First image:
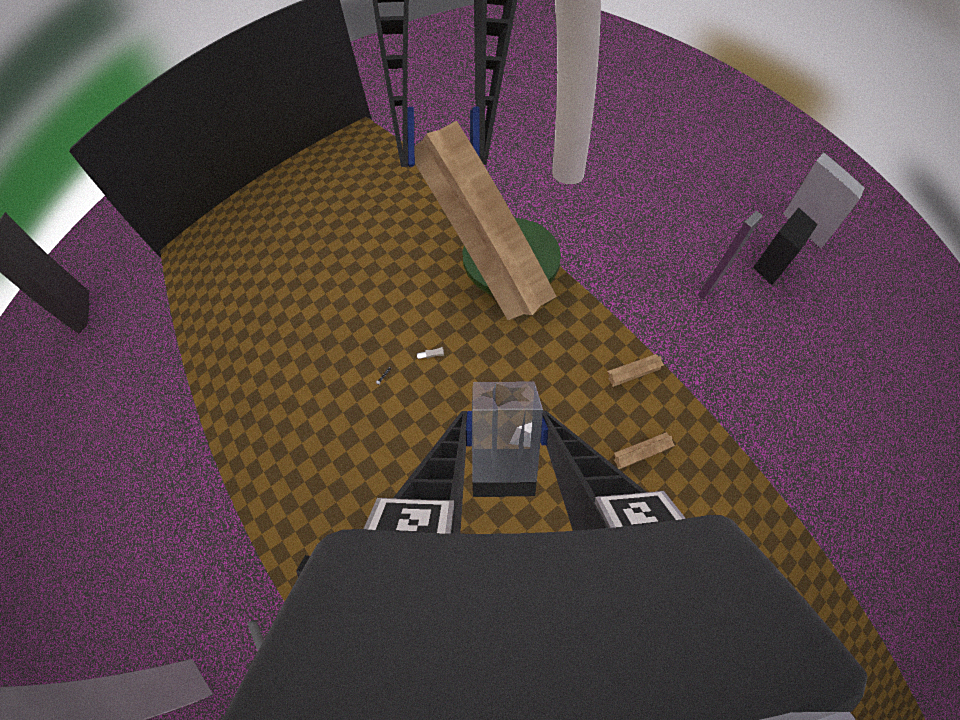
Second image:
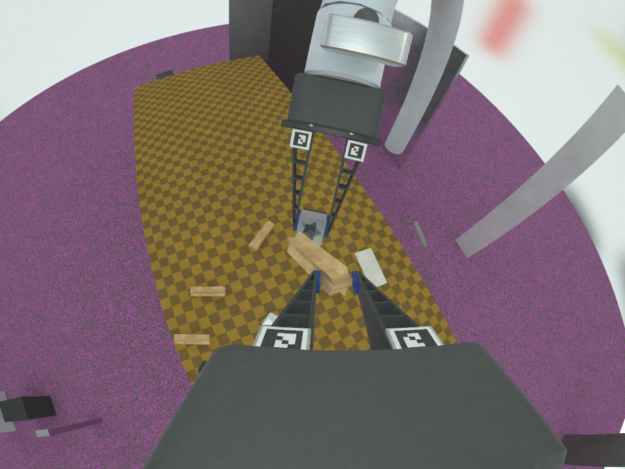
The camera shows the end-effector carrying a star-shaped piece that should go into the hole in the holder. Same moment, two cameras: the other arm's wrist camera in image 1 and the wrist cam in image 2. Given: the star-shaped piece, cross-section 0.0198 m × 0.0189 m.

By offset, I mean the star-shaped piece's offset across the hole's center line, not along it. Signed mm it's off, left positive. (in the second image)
8.8 mm

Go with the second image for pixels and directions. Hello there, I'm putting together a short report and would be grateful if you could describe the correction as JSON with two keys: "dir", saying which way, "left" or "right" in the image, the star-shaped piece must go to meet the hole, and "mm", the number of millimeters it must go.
{"dir": "right", "mm": 8.8}

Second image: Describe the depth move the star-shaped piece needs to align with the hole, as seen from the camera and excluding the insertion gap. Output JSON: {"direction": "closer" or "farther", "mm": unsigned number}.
{"direction": "closer", "mm": 3.7}

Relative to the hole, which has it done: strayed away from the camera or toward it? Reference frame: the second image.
away

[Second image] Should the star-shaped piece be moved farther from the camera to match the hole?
No

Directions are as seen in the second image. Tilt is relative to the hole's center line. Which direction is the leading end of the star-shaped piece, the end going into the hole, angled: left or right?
left

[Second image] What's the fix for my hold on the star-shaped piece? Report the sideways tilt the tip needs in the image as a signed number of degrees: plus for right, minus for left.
29°

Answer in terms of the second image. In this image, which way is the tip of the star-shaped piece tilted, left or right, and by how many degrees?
Left, 29 degrees

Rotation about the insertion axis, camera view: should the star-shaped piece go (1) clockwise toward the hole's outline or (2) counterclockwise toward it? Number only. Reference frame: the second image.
1
